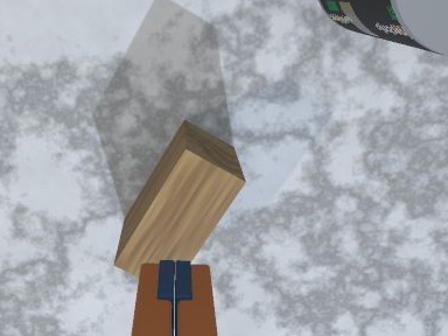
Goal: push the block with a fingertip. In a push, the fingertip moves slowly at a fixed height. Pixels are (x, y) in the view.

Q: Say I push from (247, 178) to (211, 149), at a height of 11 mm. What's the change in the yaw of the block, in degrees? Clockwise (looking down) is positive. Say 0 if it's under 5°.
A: -27
